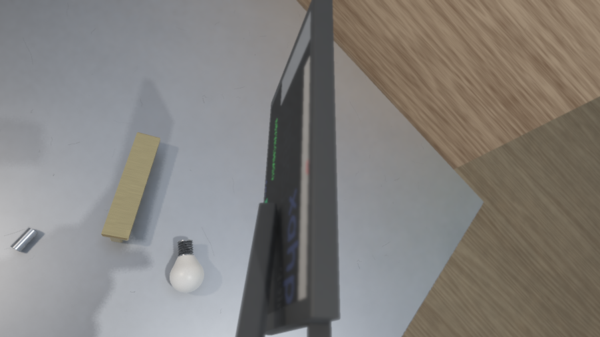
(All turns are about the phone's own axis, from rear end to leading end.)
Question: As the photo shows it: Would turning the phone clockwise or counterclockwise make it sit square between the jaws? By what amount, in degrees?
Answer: counterclockwise, 20°
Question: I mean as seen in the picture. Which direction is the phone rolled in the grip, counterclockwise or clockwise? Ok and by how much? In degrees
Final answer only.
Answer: clockwise, 20°
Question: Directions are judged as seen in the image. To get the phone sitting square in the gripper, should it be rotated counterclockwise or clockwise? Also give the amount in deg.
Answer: counterclockwise, 20°
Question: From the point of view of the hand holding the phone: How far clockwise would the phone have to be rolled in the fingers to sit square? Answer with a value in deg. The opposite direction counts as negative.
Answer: -20
